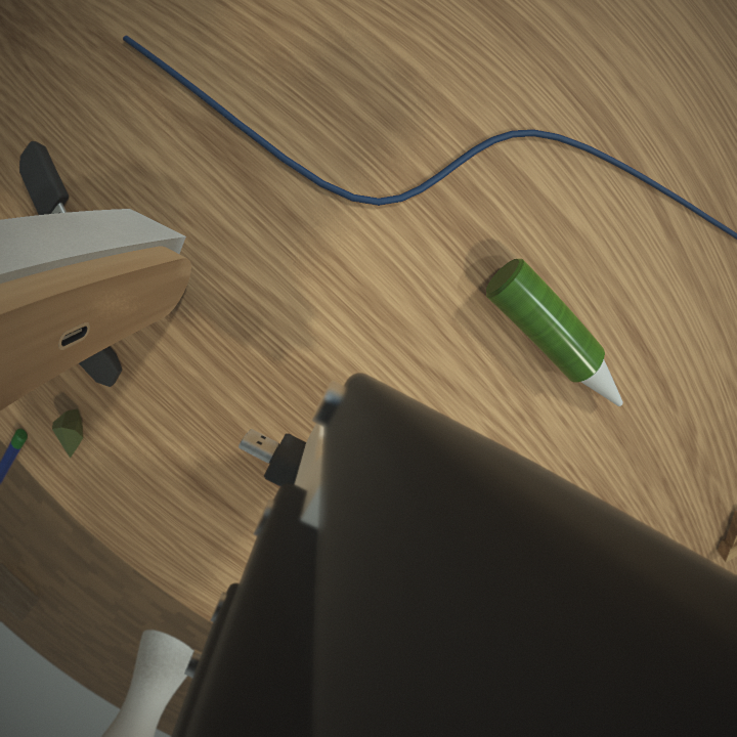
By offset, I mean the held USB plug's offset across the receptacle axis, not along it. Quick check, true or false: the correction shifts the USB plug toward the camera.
True
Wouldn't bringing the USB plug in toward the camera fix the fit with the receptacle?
Yes
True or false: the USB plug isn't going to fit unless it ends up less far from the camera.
True
